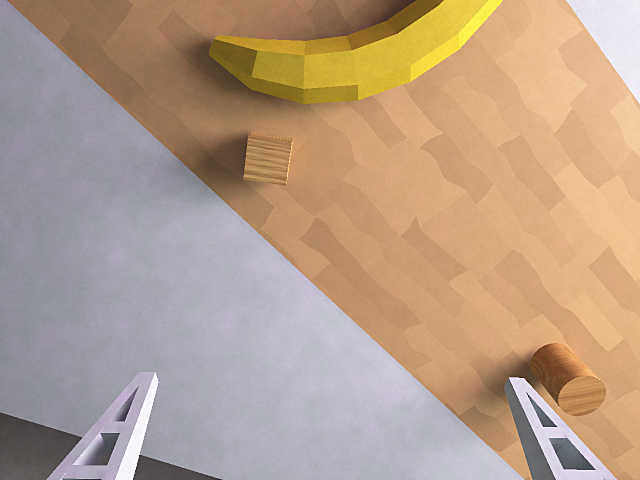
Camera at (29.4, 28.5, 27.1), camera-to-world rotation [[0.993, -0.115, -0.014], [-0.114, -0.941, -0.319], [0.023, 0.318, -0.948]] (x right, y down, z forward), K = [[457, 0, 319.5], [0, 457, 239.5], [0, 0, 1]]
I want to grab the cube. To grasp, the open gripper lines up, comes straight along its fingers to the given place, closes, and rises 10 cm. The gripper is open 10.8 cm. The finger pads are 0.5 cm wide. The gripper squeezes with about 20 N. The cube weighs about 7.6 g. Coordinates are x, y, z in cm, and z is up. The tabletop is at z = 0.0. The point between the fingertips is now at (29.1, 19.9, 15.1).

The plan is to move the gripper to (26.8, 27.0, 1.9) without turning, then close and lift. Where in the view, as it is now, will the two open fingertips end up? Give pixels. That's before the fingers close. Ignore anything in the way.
(161, 118) and (364, 124)

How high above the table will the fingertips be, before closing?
1.9 cm

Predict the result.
The fingers miss it, and close on air.
